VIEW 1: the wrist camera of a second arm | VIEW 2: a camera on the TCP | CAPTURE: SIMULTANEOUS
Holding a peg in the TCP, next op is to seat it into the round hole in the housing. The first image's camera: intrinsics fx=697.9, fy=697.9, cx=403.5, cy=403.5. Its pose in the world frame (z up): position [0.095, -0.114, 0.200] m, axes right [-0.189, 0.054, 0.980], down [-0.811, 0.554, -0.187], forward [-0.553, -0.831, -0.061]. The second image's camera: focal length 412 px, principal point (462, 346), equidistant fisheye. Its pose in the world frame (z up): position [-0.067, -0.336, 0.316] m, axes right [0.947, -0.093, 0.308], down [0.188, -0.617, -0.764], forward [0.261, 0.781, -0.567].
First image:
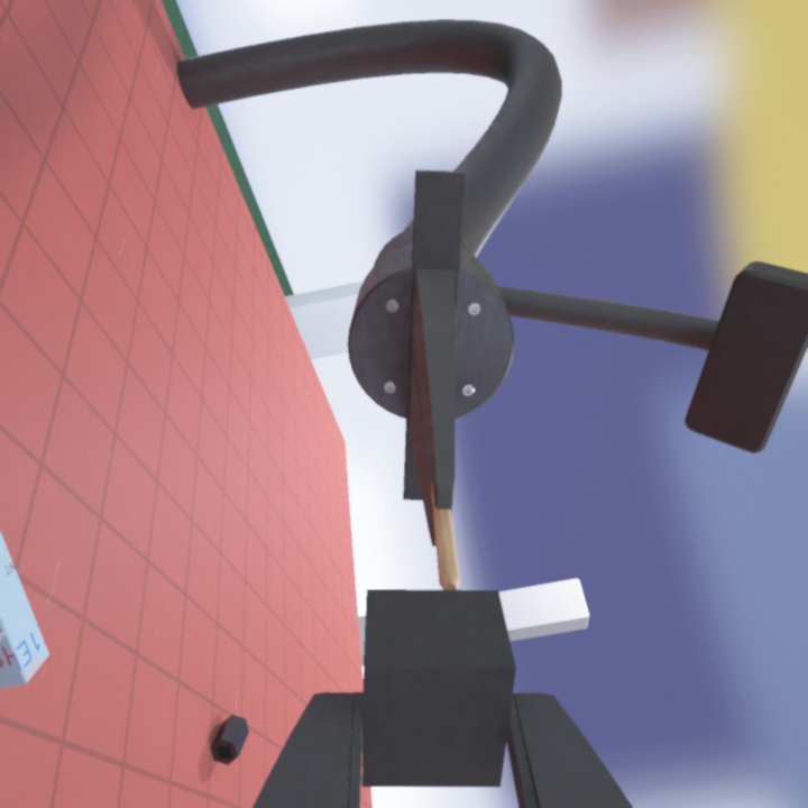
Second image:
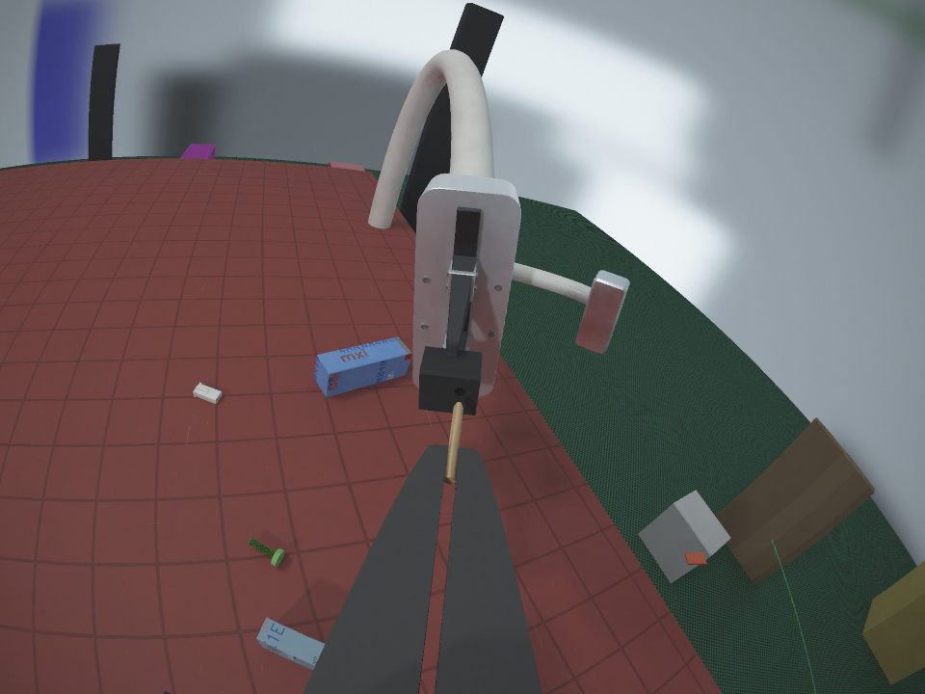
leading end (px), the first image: (450, 588)
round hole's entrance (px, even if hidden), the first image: (445, 622)
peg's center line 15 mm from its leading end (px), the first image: (445, 545)
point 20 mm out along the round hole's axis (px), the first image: (437, 558)
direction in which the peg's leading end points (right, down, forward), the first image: [0.01, 0.40, -0.92]
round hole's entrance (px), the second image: (460, 392)
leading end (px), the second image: (458, 404)
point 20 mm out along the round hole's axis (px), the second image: (456, 423)
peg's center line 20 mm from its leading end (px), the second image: (454, 437)
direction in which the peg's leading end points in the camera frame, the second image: [0.07, -0.56, 0.82]
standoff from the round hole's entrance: 10 mm
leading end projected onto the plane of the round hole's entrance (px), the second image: (460, 389)
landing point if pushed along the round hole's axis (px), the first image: (454, 622)

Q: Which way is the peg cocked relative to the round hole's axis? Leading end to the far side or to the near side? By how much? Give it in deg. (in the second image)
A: 1° to the far side

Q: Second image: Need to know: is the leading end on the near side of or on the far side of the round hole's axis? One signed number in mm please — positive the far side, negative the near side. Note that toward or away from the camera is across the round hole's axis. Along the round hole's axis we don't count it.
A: -2

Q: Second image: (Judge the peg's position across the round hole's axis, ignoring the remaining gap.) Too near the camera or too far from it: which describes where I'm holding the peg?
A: Too near the camera.
